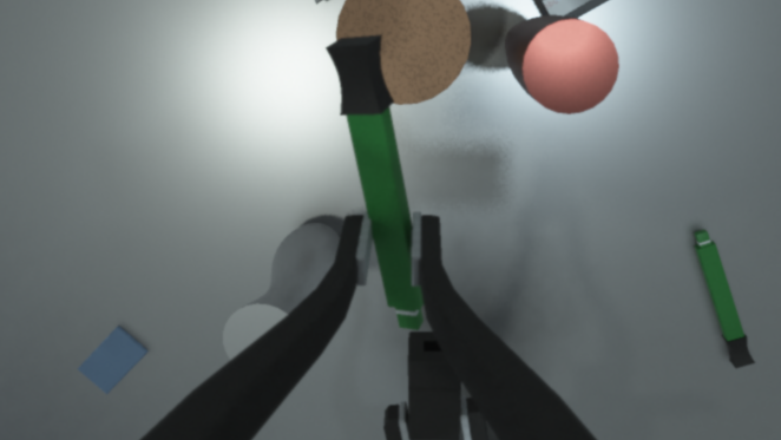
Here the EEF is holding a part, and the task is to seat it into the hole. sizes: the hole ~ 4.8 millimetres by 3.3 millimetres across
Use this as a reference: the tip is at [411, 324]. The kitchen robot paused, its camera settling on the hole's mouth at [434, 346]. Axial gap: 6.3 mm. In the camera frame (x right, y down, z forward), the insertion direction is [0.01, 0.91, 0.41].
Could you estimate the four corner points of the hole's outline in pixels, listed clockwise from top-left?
[423, 340], [445, 340], [445, 351], [423, 351]
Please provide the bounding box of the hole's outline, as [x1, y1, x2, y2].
[423, 340, 445, 351]
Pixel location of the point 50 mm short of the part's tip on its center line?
[366, 104]
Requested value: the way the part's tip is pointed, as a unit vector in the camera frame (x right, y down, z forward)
[0.17, 0.91, 0.37]
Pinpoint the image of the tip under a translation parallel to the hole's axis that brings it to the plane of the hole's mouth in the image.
[411, 347]
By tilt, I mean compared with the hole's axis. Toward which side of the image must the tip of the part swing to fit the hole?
Left
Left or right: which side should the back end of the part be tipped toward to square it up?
Right
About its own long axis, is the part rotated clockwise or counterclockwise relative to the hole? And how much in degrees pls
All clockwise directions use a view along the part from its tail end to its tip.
Clockwise, 20°
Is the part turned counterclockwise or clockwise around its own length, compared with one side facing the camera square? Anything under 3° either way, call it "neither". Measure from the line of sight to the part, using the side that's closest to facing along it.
Clockwise
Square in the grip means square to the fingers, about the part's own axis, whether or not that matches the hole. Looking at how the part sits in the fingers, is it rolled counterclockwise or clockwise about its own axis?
Clockwise
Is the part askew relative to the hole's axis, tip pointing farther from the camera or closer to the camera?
Closer
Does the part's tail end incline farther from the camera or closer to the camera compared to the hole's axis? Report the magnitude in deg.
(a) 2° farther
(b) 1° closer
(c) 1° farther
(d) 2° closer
a
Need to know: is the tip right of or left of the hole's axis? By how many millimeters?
Left, 5 mm
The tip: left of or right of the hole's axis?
Left
